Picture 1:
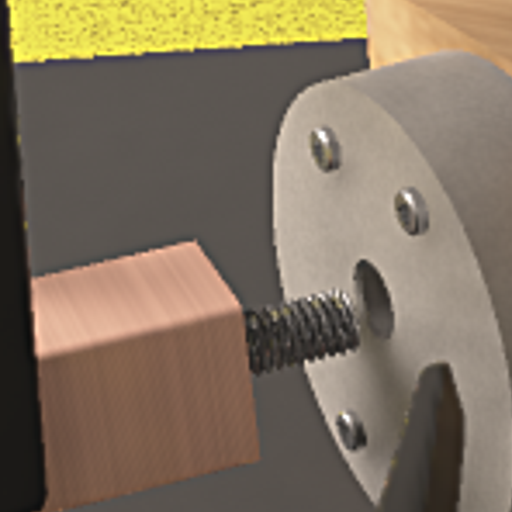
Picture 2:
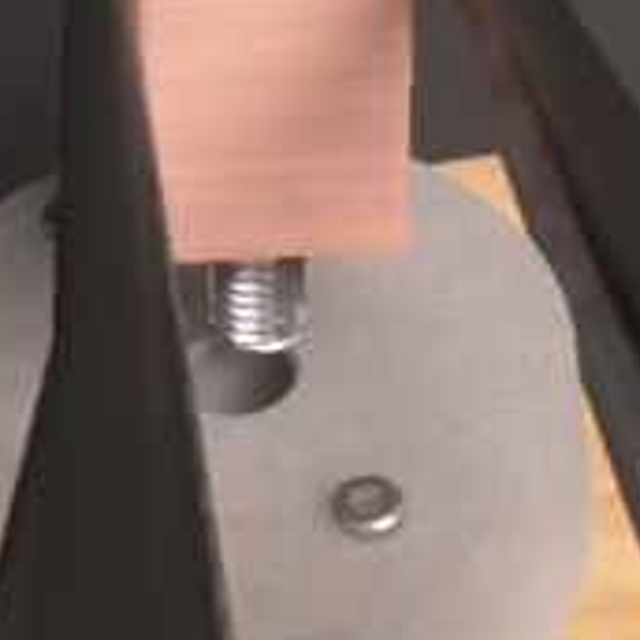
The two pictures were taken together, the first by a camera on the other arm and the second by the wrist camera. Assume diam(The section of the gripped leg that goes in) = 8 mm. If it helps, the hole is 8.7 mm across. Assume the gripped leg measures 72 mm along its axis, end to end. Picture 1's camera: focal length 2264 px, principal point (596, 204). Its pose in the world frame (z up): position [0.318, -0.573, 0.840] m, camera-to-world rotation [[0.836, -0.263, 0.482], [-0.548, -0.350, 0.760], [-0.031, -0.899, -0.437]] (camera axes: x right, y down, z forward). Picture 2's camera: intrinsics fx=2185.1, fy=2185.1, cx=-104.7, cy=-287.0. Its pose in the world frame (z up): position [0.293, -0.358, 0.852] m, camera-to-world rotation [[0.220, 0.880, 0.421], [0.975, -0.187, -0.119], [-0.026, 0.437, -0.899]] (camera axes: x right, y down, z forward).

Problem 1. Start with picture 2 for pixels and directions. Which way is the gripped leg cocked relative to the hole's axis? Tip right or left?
Left
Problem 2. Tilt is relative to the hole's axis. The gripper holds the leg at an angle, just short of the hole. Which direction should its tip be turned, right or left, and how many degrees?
Right, 8 degrees
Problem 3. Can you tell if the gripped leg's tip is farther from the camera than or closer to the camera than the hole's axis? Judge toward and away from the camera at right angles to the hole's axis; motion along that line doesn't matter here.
Farther
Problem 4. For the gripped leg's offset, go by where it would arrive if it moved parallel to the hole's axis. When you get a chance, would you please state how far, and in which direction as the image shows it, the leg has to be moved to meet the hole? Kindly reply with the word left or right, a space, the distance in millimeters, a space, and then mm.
left 2.2 mm
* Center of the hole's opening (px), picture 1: (373, 300)
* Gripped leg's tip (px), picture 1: (349, 319)
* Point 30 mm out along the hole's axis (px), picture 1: (133, 377)
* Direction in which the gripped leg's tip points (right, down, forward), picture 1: [0.91, -0.21, 0.36]
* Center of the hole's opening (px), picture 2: (238, 370)
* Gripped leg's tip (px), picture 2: (256, 321)
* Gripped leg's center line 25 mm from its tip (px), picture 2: (254, 67)
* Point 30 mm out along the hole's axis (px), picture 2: (177, 70)
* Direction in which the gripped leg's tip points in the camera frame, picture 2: [0.08, 0.90, 0.43]
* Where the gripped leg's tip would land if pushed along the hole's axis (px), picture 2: (260, 343)
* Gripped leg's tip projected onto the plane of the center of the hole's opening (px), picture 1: (366, 313)
